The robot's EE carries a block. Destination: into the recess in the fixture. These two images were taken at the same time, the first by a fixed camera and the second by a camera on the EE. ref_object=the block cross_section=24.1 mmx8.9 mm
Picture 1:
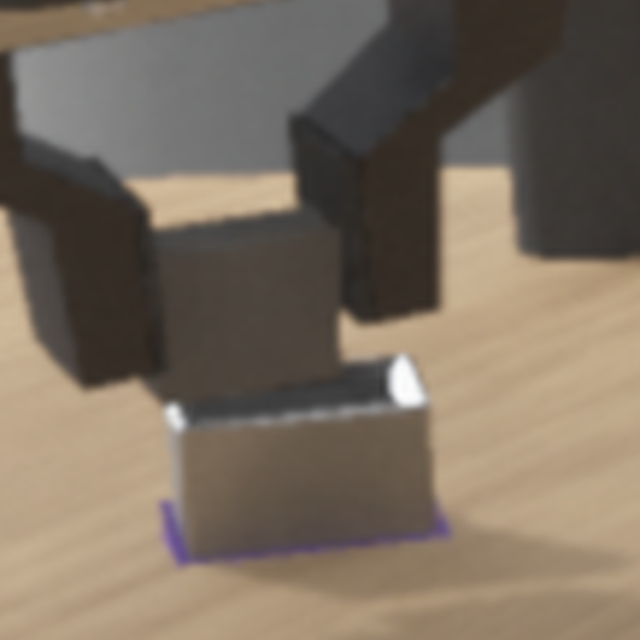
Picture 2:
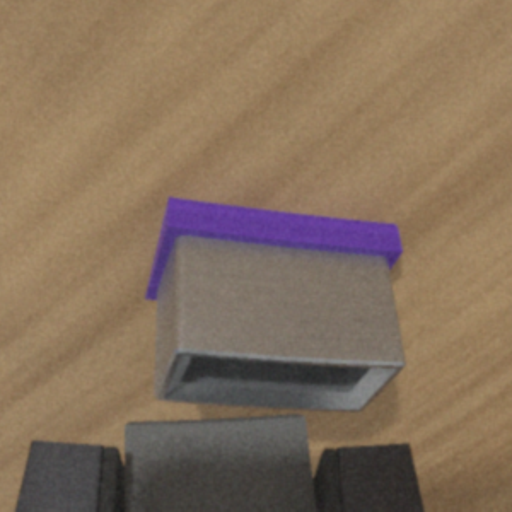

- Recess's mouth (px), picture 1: [296, 390]
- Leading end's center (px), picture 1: [239, 382]
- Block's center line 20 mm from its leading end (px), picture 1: [235, 233]
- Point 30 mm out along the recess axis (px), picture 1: [281, 168]
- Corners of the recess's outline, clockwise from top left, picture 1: [190, 384], [389, 364], [402, 395], [200, 416]
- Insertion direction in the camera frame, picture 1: [0.03, 0.88, 0.48]
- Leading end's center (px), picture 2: [214, 427]
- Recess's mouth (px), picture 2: [278, 386]
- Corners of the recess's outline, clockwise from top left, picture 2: [195, 363], [378, 374], [350, 404], [179, 394]
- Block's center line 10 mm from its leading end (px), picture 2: [218, 495]
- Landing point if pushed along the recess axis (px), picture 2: [214, 399]
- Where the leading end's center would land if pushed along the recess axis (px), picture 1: [241, 414]
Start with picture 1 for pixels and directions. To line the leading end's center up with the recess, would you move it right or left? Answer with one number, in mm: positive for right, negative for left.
7
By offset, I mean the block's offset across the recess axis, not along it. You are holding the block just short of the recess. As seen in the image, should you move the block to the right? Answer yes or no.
Yes
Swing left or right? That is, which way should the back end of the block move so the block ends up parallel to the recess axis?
Left
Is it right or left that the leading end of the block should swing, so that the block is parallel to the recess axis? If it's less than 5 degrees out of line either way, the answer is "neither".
neither
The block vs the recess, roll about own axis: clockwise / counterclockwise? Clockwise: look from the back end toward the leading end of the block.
Counterclockwise
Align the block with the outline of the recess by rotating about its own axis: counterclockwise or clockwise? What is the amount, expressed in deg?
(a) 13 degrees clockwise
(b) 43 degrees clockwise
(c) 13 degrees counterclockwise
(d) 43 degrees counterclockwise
a
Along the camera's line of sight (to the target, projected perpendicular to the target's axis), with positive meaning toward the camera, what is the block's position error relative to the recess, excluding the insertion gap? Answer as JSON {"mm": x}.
{"mm": 7}
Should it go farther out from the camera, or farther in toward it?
Farther out from the camera, 7 mm.
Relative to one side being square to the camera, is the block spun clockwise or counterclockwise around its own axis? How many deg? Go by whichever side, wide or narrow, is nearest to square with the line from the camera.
Counterclockwise, 20 degrees
